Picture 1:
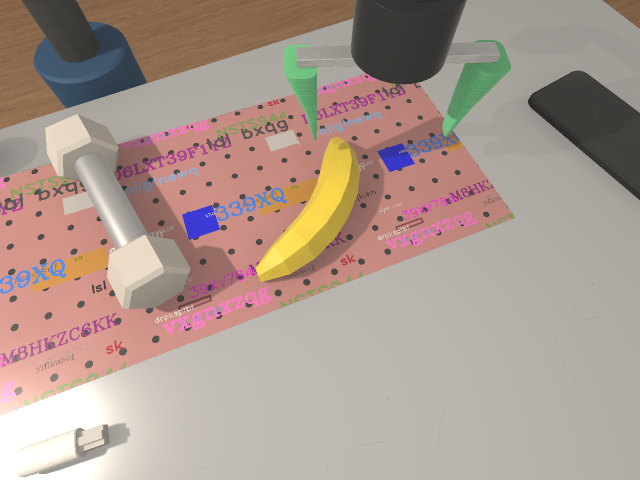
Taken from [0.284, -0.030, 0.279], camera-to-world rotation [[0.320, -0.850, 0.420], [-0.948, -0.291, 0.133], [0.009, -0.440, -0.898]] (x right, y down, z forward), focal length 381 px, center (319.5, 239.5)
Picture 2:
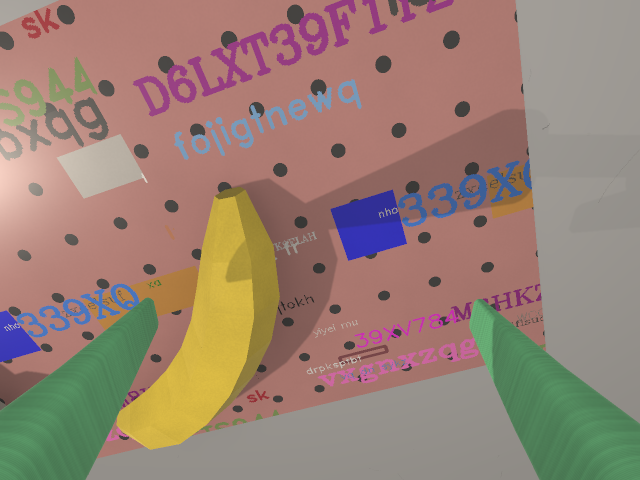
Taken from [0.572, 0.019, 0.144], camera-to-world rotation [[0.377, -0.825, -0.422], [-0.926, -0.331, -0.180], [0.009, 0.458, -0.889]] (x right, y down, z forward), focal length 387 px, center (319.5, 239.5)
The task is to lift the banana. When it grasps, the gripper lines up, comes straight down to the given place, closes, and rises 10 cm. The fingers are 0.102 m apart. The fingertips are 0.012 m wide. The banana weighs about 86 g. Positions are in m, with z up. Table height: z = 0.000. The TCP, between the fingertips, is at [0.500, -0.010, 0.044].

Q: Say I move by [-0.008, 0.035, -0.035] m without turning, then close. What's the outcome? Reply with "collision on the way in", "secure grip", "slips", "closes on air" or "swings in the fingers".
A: secure grip

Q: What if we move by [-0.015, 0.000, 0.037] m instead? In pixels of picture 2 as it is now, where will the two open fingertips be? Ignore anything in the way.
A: [90, 447] and [491, 446]

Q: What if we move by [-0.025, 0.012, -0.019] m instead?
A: [130, 319] and [392, 320]

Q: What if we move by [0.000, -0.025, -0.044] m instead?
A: [251, 266] and [485, 267]

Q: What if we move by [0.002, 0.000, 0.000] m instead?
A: [157, 306] and [475, 307]
